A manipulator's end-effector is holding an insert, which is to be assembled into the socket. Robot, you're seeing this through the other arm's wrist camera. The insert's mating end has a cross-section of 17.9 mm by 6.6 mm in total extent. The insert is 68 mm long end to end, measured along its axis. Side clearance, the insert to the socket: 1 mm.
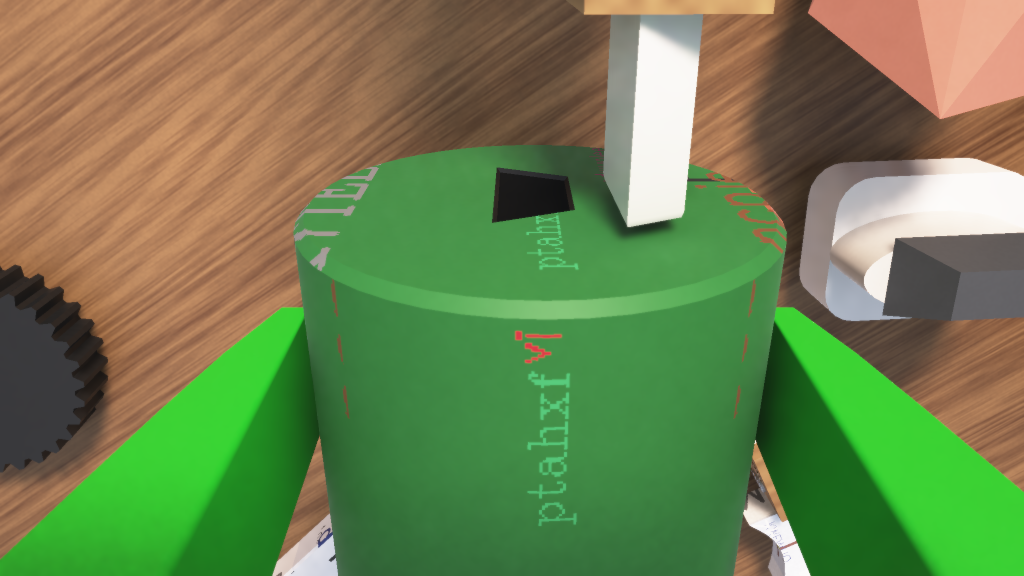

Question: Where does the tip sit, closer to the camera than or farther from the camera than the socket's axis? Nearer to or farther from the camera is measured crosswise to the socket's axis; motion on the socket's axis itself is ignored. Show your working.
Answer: Tip at [642, 200], socket at [532, 192]
Gap along the axis ≈ 1.9 mm
Pushed straight in, it lands at [641, 217]
Its miss has a component of 21.7 px closer to the camera
Scale that way ≈ 2.64 px/mm
Offset = 21.7 / 2.64 = 8.2 mm
Answer: closer

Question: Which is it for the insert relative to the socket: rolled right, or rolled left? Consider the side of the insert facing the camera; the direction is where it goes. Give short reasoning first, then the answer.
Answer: Across its tip, its midline runs from [615, 201] to [669, 200]
Matched to the socket, that would run from [615, 200] to [669, 200]
So it's rolled about 2° right
Answer: right

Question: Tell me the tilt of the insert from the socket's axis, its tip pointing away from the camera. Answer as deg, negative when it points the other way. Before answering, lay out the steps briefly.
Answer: Tip at [642, 200]
10 mm back along its center line: [648, 112]
If it were straight, that would be at [648, 112]
The difference has a component of 0.0 px closer to the camera
At about 2.01 px/mm, that's 0.0 / 2.01 = 0.0 mm
Its rear end leans asin(0.0 / 10) = 0° that way
Answer: 0

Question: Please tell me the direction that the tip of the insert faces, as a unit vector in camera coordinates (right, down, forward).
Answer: [0.00, 0.91, 0.41]

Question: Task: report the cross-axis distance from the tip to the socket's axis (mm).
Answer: 15.5 mm
